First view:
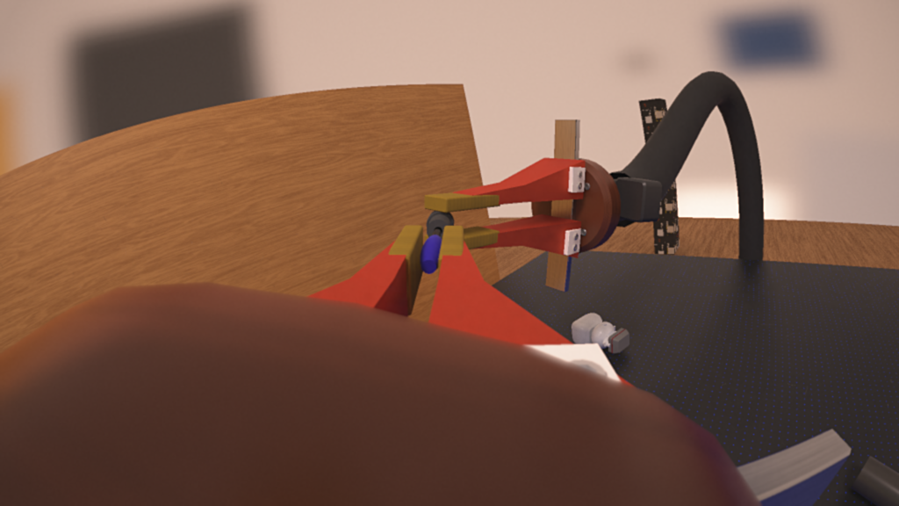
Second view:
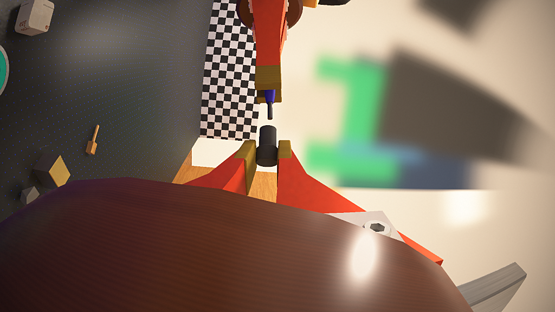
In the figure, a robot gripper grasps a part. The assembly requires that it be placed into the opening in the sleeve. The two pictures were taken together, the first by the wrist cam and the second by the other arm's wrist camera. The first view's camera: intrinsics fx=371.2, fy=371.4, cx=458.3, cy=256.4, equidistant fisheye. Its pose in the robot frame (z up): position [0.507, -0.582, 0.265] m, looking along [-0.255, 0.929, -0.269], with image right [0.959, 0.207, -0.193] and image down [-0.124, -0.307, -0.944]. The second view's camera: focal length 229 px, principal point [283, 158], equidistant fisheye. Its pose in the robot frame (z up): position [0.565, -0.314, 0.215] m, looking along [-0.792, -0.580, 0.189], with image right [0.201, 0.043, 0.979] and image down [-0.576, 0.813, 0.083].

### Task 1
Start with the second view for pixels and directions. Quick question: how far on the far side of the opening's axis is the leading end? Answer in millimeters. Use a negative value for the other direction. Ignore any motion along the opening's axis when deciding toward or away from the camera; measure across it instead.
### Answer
-0.2
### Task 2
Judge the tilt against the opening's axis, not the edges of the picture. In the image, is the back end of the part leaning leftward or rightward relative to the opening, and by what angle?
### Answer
Leftward, 2°
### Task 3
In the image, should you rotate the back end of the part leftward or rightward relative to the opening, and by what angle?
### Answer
Rightward, 2°
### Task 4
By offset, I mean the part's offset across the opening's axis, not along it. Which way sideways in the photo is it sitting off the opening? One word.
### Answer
right
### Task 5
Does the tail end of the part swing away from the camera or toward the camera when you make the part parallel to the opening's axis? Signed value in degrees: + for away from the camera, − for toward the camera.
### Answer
0
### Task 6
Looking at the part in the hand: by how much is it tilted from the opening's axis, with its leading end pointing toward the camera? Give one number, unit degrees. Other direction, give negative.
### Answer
0
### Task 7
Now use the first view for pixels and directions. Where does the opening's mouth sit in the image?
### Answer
[438, 231]
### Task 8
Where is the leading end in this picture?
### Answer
[437, 232]
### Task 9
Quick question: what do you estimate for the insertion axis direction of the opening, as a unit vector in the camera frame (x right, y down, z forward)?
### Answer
[0.01, -0.27, 0.96]
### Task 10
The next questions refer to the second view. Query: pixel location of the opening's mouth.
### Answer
[268, 129]
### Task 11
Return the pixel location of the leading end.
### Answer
[270, 118]
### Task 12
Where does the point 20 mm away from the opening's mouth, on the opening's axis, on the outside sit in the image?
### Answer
[269, 105]
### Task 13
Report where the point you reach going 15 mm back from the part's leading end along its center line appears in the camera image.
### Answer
[269, 101]
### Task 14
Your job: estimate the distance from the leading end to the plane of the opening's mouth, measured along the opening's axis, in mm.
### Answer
8.6 mm
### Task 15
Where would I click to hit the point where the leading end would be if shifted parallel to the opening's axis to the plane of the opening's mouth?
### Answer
[269, 129]
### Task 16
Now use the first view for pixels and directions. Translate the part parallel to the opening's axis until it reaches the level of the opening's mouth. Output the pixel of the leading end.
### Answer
[438, 228]
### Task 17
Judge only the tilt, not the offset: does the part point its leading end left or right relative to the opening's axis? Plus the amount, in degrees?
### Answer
0 degrees
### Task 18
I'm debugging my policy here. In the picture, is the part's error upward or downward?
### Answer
Upward
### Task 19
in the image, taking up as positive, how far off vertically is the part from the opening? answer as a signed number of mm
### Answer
+1.0 mm
